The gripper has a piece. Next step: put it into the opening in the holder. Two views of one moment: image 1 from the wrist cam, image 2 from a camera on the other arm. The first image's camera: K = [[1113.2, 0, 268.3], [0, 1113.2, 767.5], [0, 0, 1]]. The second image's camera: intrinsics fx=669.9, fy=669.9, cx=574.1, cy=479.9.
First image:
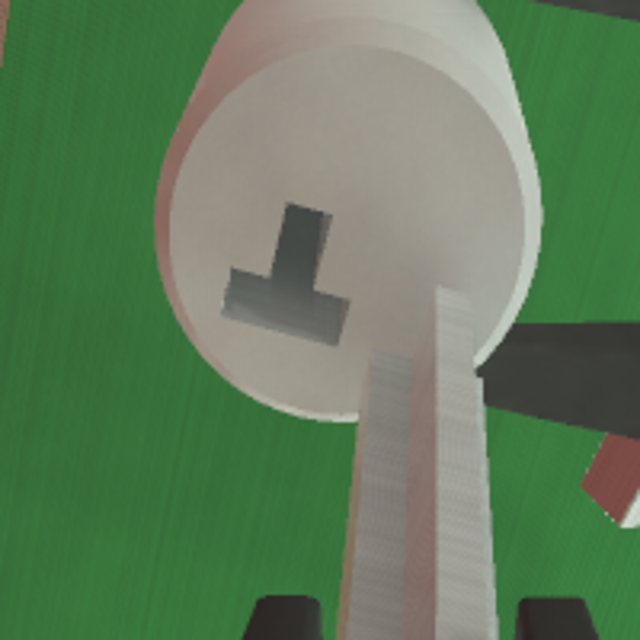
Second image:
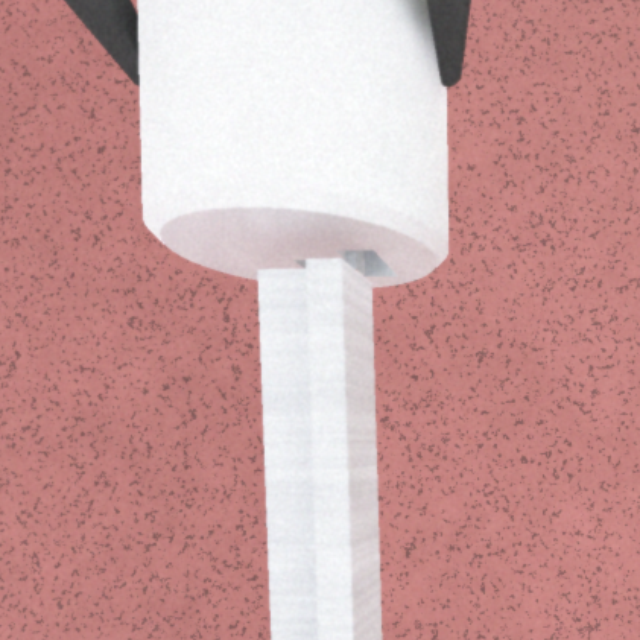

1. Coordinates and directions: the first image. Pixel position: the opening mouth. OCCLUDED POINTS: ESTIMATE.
(294, 272)

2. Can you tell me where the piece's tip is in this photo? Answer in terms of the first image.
(433, 347)

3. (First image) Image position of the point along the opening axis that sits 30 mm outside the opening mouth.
(276, 382)

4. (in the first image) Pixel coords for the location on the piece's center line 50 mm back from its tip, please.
(432, 581)

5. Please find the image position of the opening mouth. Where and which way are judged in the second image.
(343, 264)

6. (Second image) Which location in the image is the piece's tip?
(310, 272)

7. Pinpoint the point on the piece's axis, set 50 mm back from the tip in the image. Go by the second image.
(321, 593)

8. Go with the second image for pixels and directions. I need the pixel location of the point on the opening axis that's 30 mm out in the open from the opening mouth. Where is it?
(345, 429)

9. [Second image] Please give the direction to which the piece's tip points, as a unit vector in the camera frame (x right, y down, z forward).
[-0.01, -1.00, -0.05]

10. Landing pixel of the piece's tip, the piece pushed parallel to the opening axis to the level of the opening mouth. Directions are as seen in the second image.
(310, 227)

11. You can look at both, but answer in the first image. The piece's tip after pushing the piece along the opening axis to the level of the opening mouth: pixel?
(432, 323)

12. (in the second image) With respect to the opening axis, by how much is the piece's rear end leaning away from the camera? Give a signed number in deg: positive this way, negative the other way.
+1

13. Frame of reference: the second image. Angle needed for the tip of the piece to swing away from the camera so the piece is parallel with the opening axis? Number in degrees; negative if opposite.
+1

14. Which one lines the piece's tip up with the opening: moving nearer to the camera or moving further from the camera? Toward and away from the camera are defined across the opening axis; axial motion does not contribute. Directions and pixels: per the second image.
Further

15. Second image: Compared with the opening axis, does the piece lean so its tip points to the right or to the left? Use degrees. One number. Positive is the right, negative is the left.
-1

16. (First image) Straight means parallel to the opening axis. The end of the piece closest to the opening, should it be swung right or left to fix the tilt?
It should be swung left.

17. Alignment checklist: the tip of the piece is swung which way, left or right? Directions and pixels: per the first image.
right
